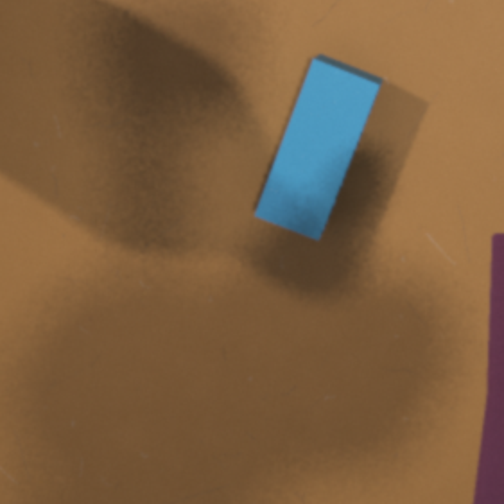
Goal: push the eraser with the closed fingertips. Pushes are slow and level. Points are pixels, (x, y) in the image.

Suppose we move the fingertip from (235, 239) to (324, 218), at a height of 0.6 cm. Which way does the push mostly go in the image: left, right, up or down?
right

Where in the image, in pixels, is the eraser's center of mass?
(319, 146)

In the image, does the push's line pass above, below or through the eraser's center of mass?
Below it

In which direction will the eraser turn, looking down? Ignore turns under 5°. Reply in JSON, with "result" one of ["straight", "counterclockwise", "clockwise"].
{"result": "counterclockwise"}
